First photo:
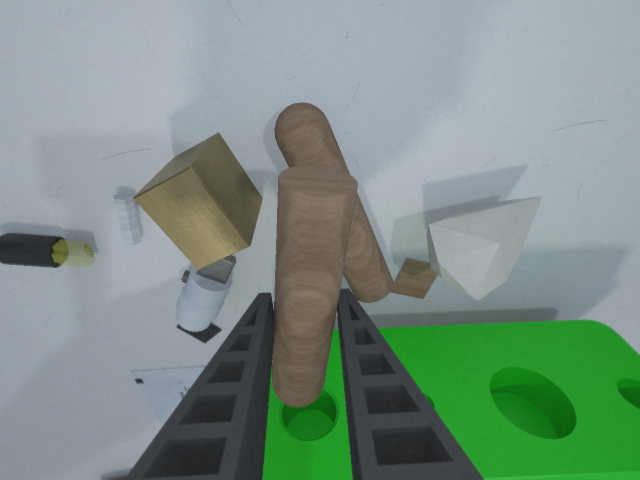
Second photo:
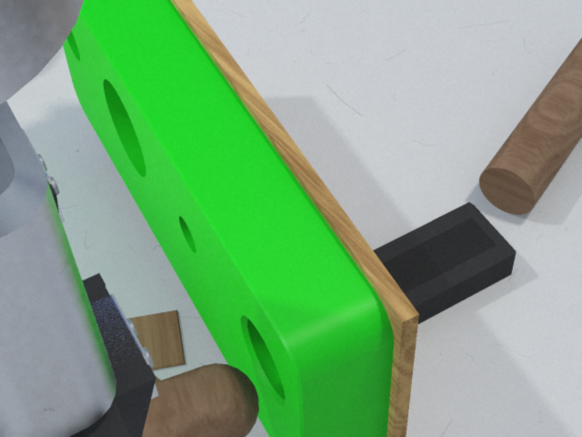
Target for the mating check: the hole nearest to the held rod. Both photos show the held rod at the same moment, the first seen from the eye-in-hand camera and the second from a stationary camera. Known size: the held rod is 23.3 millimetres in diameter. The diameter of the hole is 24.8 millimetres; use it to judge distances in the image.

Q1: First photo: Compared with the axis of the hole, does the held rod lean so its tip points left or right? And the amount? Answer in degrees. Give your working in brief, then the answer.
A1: Tip at (296, 393)
50 mm back along its center line: (304, 314)
If it were straight, that would be at (288, 314)
The difference has a component of 15.9 px right
At about 2.66 px/mm, that's 15.9 / 2.66 = 6.0 mm
Its rear end leans asin(6.0 / 50) = 7° that way, so its tip points left
=> 7° left
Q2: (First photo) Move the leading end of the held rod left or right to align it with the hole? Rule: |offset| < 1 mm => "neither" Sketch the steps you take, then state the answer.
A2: Tip at (296, 393), hole at (309, 409)
Gap along the axis ≈ 5.0 mm
Pushed straight in, it lands at (297, 399)
Its miss has a component of 10.7 px left
Scale that way ≈ 2.18 px/mm
Offset = 10.7 / 2.18 = 4.9 mm
=> Right
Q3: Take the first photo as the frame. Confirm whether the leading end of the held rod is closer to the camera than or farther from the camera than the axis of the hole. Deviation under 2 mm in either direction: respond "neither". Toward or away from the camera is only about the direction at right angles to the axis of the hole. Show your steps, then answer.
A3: The first photo: tip at (296, 393), hole at (309, 409)
The second photo: tip at (255, 391), hole at (262, 360)
Let g be the gap along the axis, d the offset away from the first photo's camera, and s the offset to the right in the first photo
s ≈ -4.9 mm
In the first photo it looks 7.0 mm out along the axis: 0.51 g + 0.86 d + 0.02 s = 7.0
In the second photo it looks 5.2 mm out along the axis: 0.98 g + 0.16 d + 0.11 s = 5.2
Solving: g = 5.0 mm, d = 5.3 mm
=> Farther
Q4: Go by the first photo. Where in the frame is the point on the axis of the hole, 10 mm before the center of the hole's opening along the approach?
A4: (308, 396)
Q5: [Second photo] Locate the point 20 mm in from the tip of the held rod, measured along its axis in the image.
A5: (187, 416)
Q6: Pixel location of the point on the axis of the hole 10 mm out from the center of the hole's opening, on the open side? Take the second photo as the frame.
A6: (230, 375)
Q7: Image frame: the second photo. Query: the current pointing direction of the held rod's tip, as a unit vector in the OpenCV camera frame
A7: [0.93, -0.30, 0.20]
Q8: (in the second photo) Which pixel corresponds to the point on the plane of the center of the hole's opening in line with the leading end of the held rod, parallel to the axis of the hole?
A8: (272, 384)
